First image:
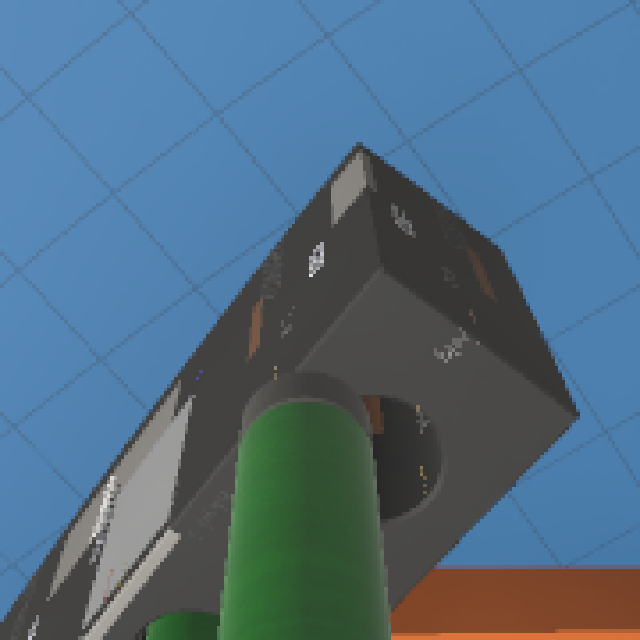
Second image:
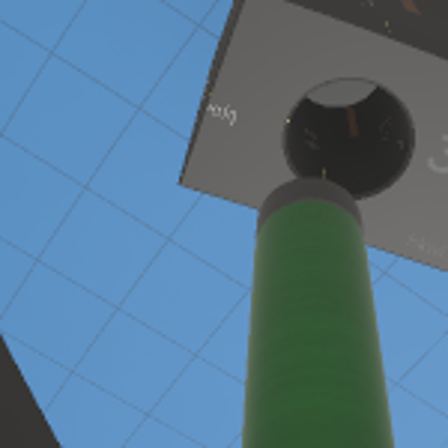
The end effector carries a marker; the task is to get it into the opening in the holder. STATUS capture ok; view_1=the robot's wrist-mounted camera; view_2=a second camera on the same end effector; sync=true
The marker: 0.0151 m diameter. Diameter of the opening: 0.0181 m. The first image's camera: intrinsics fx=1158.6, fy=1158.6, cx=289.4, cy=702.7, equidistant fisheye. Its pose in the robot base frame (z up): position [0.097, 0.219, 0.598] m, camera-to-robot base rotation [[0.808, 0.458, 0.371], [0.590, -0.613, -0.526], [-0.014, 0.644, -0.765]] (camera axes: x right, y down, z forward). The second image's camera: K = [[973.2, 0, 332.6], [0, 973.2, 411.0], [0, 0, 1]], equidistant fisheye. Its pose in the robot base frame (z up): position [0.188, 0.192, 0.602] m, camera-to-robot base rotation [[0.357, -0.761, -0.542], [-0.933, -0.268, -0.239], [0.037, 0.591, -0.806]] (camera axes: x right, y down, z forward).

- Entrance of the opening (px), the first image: (371, 463)
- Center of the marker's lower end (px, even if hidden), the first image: (306, 425)
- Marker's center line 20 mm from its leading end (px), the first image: (305, 512)
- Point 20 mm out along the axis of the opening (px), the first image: (379, 547)
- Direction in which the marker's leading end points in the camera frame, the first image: [0.01, -0.64, 0.77]
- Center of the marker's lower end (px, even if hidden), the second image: (309, 223)
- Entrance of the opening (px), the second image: (349, 140)
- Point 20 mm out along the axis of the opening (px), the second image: (357, 194)
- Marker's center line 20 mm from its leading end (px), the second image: (311, 290)
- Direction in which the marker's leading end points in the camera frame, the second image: [-0.04, -0.59, 0.81]
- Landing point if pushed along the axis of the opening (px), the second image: (308, 204)
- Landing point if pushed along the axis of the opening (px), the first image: (306, 402)
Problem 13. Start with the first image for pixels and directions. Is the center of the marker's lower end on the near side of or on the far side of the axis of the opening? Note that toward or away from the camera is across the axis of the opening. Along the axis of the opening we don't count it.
Near side
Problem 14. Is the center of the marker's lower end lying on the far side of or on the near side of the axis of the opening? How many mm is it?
8.9 mm to the near side
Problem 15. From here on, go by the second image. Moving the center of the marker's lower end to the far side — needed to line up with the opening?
No
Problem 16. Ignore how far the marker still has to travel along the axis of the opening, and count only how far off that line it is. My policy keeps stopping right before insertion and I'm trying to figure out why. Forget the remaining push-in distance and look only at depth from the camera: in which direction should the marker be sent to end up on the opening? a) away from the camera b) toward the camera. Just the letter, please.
b
